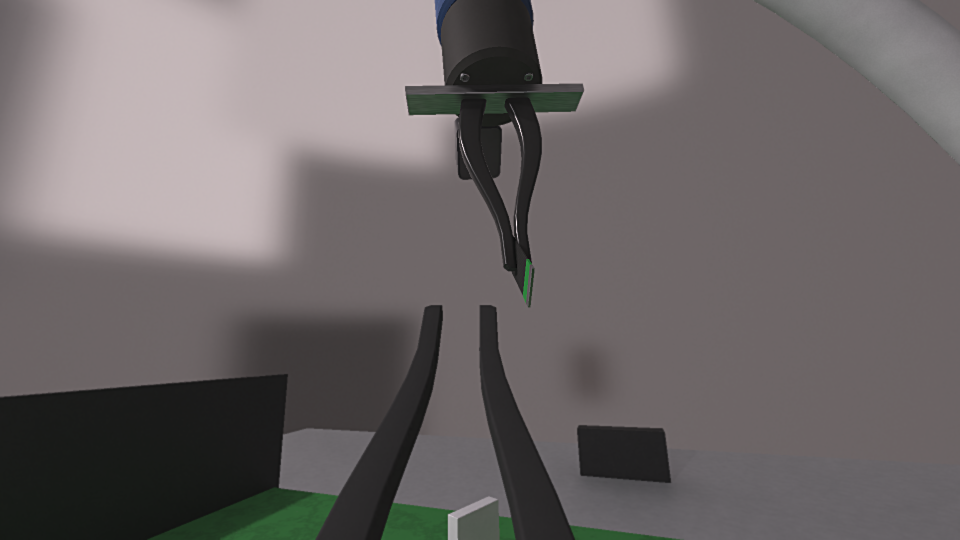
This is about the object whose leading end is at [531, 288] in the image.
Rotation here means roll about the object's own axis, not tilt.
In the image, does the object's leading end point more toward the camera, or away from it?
Toward
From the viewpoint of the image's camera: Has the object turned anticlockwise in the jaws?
No
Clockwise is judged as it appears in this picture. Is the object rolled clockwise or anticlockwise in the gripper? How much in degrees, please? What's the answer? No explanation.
4° clockwise
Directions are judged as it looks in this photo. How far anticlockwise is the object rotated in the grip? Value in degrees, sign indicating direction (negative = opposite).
-4
